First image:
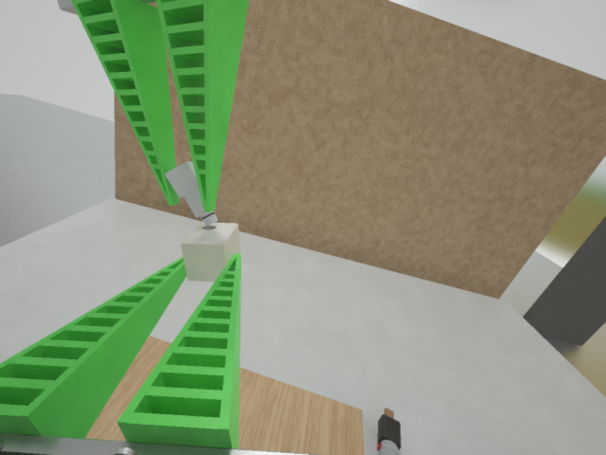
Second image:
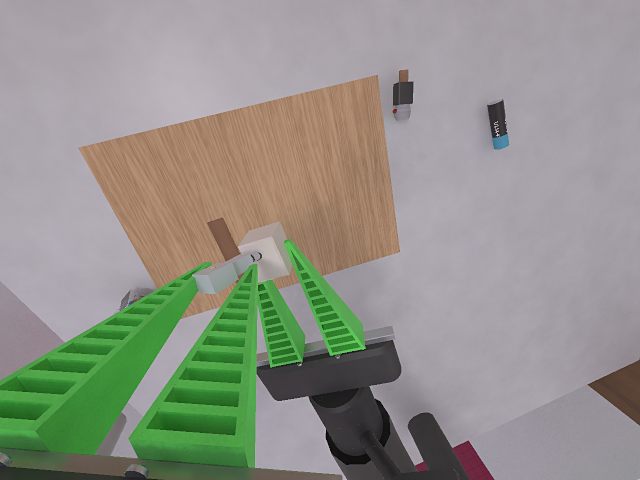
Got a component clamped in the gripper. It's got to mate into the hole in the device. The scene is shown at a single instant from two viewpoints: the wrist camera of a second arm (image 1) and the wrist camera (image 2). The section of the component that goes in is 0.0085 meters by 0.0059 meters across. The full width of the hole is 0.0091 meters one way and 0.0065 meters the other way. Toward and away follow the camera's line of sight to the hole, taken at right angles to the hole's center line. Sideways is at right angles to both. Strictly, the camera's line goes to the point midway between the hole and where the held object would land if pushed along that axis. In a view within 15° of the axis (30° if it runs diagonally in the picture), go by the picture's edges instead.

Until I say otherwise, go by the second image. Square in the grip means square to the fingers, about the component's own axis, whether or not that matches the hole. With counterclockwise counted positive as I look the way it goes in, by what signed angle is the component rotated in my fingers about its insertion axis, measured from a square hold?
21°
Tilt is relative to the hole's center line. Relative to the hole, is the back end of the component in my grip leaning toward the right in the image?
No
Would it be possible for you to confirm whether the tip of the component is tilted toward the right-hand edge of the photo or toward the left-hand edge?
It is tilted toward the right-hand edge.
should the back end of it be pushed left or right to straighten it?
right
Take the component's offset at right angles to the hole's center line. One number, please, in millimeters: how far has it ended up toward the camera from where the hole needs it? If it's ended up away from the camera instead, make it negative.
+2.3 mm
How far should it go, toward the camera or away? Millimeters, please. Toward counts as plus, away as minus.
-2.3 mm
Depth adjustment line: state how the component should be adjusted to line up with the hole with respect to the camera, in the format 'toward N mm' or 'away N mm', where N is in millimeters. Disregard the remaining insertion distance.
away 2.3 mm
